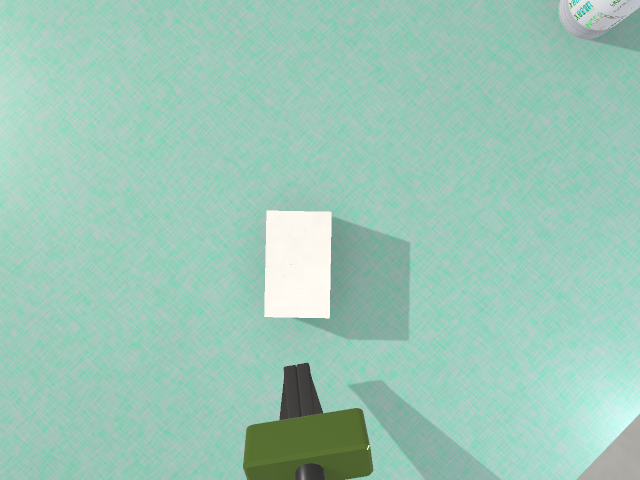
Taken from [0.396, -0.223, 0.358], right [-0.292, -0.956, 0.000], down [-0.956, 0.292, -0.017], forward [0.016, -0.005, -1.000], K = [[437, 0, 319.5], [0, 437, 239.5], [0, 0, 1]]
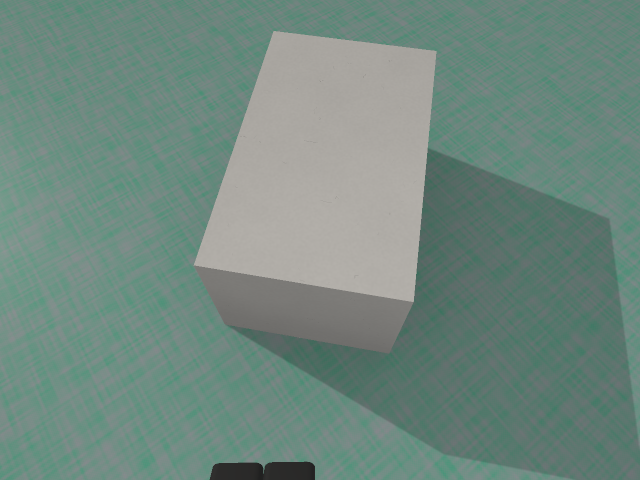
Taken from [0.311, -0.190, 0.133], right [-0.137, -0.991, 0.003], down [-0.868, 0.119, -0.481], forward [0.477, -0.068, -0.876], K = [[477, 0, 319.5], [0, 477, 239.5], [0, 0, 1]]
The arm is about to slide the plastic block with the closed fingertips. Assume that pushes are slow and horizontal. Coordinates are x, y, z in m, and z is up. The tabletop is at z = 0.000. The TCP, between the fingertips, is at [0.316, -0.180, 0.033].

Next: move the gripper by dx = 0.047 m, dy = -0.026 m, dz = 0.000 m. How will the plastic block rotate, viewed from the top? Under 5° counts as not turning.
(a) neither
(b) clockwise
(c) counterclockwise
c

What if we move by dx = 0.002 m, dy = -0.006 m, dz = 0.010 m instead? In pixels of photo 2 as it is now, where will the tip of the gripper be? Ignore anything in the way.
[293, 460]

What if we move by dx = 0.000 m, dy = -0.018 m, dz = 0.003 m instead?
[361, 464]

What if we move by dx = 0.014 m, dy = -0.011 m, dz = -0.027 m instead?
[316, 417]
